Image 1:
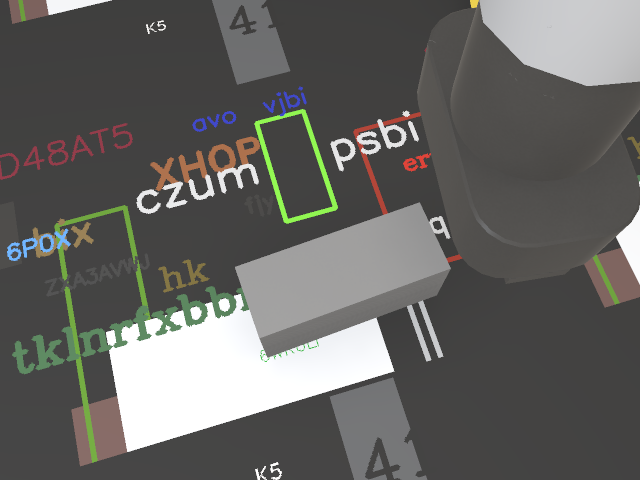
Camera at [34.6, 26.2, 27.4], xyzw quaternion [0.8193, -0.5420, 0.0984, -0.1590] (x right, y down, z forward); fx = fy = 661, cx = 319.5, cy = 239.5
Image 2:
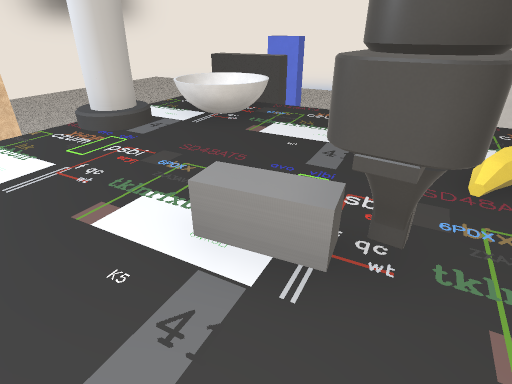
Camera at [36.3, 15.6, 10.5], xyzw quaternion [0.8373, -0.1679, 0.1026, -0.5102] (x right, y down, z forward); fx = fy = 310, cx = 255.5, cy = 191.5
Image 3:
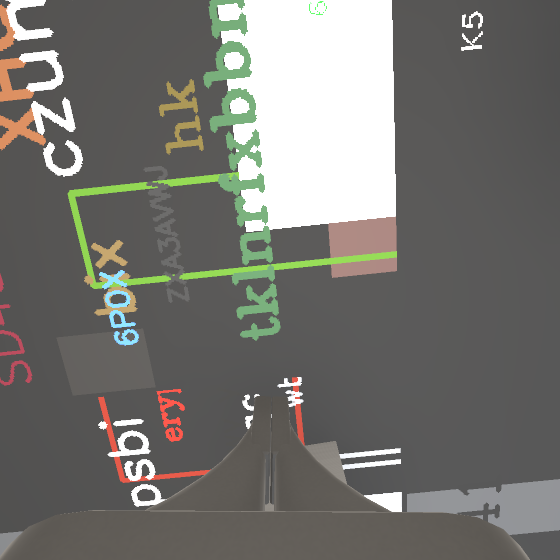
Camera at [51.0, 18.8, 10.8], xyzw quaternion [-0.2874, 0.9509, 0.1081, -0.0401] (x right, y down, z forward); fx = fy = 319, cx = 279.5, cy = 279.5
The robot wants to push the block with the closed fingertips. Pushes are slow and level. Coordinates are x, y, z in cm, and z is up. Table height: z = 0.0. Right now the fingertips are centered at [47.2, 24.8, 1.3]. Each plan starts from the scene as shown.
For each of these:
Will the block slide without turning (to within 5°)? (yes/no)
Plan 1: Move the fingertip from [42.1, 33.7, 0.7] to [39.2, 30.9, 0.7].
no
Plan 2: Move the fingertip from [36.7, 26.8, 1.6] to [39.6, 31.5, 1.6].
no
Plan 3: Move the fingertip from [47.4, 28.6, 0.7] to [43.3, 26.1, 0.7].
no
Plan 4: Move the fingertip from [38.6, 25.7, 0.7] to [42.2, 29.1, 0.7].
no
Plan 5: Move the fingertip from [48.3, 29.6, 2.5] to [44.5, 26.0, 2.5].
no
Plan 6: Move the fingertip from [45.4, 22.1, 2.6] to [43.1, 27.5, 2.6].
yes
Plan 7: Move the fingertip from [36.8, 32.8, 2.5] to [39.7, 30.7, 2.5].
yes
